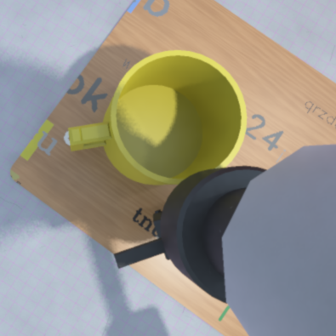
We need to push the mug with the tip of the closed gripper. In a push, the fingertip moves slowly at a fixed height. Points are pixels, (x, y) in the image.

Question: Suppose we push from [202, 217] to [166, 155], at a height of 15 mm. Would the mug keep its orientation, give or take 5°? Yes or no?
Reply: Yes
